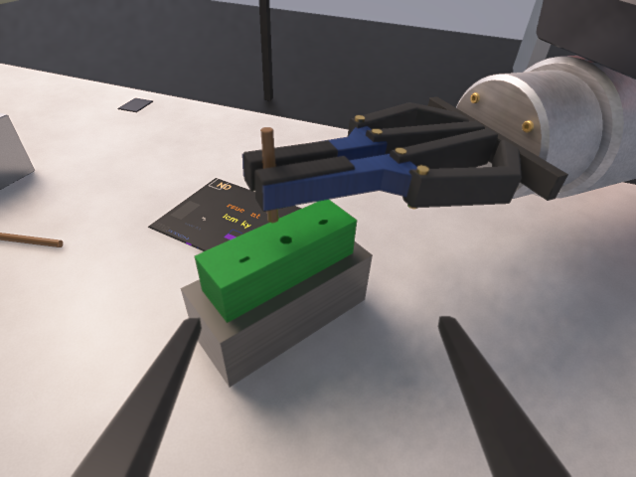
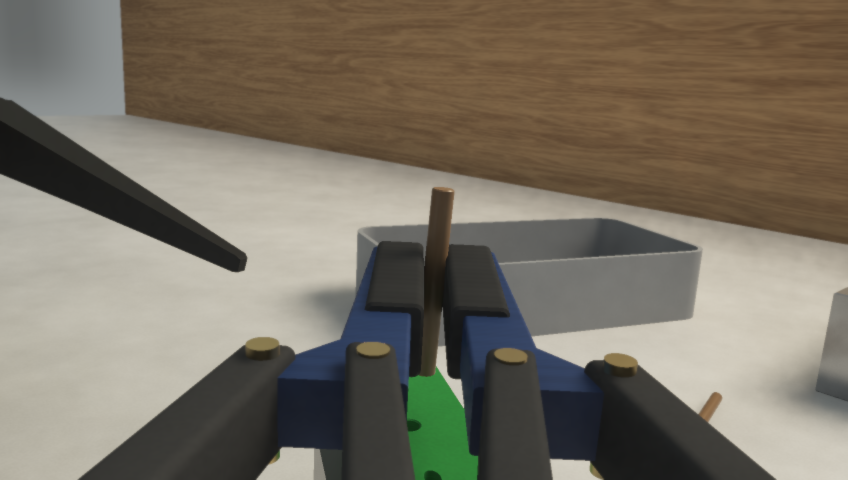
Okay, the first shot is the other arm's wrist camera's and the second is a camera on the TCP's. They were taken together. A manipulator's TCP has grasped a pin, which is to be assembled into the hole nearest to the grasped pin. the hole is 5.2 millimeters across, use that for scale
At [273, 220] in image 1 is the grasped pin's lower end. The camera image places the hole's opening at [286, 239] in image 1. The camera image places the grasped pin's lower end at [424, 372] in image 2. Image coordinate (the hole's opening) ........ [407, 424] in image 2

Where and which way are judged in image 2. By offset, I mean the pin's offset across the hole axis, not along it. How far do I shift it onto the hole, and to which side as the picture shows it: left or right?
3 mm to the left
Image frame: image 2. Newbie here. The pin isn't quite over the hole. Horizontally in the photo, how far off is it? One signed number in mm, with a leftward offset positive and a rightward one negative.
-3 mm
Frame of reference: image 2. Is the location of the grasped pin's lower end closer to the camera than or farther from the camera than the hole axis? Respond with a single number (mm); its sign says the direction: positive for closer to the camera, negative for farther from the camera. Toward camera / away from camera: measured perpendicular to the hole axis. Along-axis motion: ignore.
-5
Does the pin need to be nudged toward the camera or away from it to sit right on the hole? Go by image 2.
Toward it
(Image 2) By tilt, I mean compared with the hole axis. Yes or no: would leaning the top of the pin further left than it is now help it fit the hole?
yes
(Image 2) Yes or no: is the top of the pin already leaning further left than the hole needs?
no
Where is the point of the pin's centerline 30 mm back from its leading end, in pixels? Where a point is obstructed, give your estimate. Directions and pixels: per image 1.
[268, 154]
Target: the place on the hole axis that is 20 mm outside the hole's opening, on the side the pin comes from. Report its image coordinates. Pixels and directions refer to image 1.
[285, 202]
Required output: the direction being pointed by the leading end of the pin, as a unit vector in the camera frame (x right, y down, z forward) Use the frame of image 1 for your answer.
[-0.02, 0.78, 0.62]
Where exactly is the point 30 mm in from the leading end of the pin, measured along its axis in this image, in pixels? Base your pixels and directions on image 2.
[438, 236]
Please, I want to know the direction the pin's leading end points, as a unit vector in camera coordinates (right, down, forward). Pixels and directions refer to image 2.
[-0.09, 0.97, 0.24]
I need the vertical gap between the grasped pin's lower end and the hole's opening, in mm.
10 mm
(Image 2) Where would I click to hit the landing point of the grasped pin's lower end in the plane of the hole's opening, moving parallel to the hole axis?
[422, 415]
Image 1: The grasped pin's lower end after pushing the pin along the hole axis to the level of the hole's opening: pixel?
[273, 238]
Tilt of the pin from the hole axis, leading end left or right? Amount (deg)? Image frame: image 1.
Right, 1°
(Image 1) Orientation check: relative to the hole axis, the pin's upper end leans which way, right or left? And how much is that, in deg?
Left, 1°
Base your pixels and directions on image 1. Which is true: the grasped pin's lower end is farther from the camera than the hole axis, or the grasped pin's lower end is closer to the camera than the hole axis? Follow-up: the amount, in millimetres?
Farther, 1 mm
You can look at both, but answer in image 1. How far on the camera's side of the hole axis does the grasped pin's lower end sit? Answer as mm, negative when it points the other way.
-1
